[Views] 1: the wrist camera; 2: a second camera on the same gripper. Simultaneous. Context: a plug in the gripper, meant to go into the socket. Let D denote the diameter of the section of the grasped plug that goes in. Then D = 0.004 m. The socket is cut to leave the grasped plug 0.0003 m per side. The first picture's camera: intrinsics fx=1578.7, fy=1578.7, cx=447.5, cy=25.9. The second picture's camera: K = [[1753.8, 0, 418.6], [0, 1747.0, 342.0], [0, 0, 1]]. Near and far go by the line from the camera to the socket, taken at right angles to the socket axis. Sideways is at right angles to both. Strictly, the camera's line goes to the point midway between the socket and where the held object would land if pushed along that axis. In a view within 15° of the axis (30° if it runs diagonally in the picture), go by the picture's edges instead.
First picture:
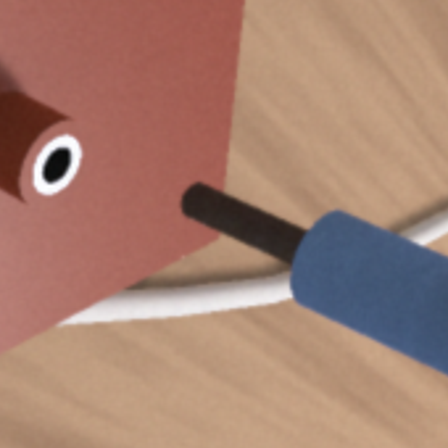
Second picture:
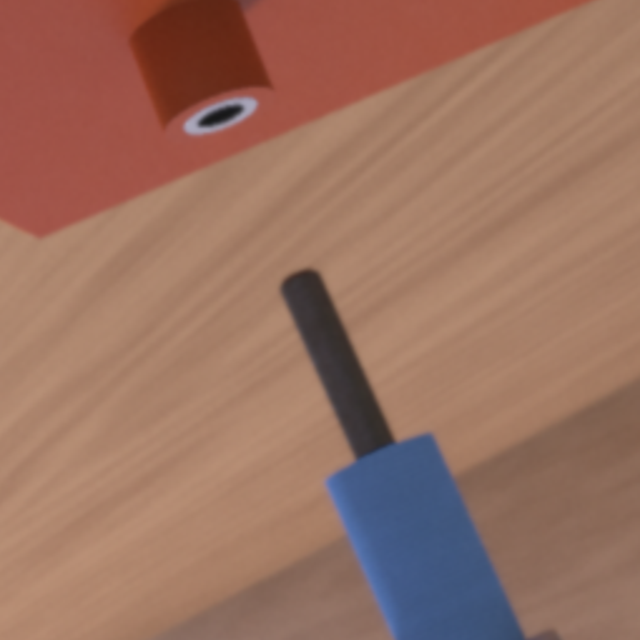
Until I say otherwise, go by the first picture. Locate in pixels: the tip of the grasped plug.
(189, 197)
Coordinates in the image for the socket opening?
(56, 164)
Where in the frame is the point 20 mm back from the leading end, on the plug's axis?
(337, 265)
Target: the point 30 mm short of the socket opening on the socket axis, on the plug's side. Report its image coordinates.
(267, 276)
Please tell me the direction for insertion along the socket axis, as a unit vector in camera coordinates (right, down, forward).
[-0.82, -0.33, 0.47]
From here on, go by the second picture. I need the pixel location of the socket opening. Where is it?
(220, 115)
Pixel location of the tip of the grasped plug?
(296, 275)
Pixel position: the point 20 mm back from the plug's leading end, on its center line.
(388, 478)
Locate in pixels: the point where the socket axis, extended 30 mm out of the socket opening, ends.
(344, 430)
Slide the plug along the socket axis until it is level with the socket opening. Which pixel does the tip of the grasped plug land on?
(238, 127)
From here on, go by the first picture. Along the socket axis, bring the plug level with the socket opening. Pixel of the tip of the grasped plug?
(91, 147)
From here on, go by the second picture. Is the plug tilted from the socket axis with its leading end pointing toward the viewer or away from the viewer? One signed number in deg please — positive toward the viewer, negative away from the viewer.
0
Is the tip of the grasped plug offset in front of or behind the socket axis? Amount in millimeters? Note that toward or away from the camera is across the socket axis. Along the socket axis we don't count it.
5 mm behind
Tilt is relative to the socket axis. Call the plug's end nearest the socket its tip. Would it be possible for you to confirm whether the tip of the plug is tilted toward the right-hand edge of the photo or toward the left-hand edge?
It is tilted toward the left-hand edge.
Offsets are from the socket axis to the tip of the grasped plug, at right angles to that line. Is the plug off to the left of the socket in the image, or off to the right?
It's off to the right.
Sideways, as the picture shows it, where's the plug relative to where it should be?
Too far right
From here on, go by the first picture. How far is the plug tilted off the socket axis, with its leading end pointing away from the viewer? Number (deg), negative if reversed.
1
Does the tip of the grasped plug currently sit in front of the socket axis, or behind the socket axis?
behind
